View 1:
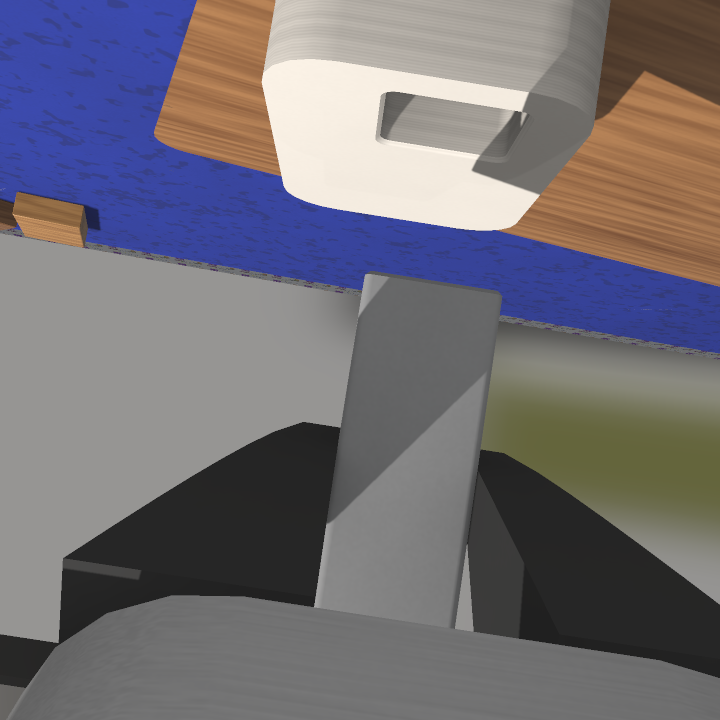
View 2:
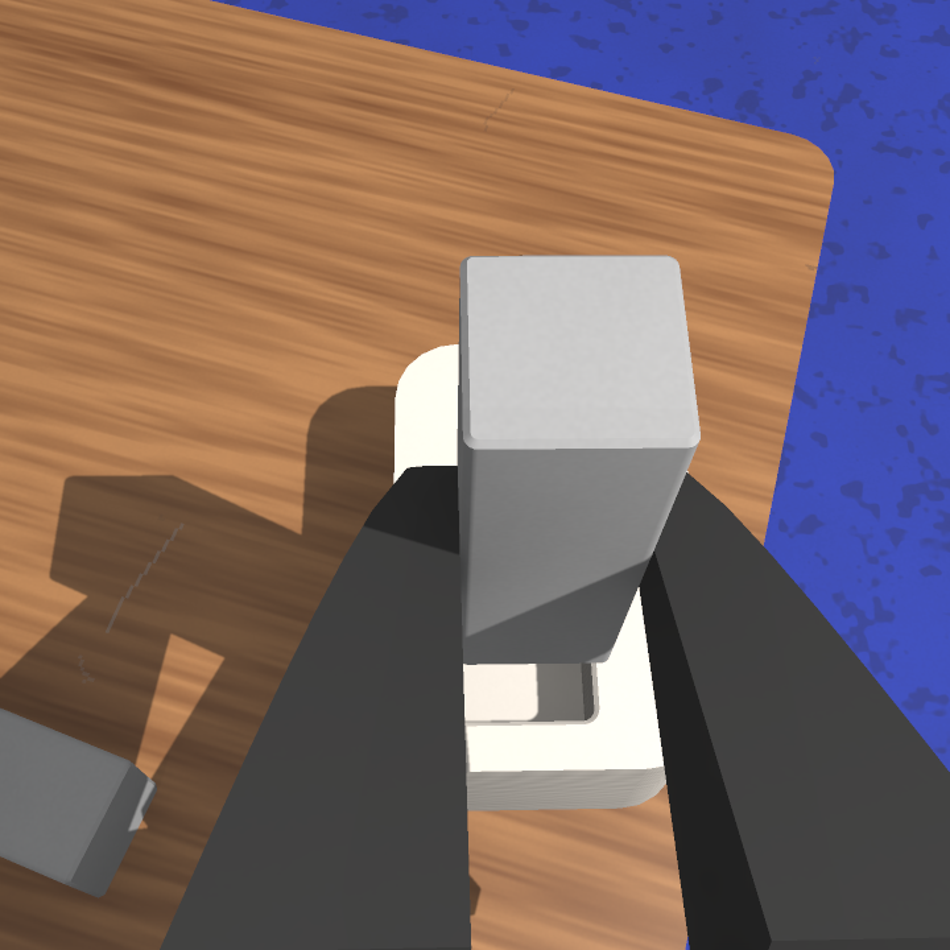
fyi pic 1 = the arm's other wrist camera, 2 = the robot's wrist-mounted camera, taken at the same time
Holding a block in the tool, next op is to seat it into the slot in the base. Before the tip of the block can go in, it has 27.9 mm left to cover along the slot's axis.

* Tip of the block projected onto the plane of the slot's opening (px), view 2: (520, 652)
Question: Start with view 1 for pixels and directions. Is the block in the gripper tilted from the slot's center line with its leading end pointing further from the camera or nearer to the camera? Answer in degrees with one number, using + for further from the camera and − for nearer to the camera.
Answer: 0
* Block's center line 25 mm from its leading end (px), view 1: (405, 441)
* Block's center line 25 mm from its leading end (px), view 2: (543, 522)
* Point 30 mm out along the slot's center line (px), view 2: (534, 588)
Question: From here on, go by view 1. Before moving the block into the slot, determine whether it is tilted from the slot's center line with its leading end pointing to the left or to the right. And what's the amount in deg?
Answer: 0 degrees
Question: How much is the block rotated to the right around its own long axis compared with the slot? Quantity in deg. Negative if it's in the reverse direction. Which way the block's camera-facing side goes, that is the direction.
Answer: 0
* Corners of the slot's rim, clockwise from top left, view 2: (453, 589), (586, 587), (595, 719), (454, 721)
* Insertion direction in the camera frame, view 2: [-0.02, 0.45, 0.89]
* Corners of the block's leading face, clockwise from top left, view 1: (370, 270), (499, 291), (477, 310), (365, 292)
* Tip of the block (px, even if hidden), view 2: (530, 593)
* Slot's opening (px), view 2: (522, 652)
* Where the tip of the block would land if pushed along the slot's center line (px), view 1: (452, 130)
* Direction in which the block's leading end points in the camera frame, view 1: [0.15, -0.98, 0.09]
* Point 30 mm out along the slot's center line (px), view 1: (423, 304)
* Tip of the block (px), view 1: (427, 291)
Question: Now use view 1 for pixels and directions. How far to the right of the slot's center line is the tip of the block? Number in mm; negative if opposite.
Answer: +0.4
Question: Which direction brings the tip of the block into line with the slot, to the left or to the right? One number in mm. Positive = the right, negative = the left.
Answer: -0.4
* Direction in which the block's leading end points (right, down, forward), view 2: [-0.02, 0.45, 0.89]
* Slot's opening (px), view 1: (449, 130)
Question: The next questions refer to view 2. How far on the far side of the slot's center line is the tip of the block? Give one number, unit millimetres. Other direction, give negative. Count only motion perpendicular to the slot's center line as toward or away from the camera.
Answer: -0.1
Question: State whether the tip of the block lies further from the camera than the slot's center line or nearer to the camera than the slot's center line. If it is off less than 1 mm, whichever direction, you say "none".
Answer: none
